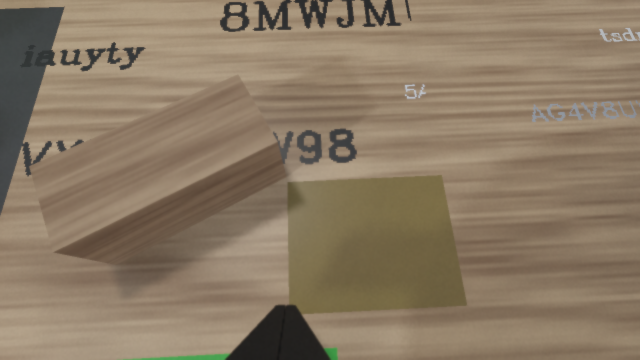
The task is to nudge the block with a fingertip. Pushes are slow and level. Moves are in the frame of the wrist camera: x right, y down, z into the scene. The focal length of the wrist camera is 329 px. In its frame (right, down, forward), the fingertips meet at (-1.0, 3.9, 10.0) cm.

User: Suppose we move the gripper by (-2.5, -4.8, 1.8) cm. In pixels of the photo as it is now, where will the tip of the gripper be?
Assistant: (222, 155)

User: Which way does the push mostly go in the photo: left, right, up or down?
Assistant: up

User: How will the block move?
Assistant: It slides, and turns counterclockwise by about 20° (seen from above).

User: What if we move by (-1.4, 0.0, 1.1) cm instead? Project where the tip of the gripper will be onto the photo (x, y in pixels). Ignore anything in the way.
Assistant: (248, 299)
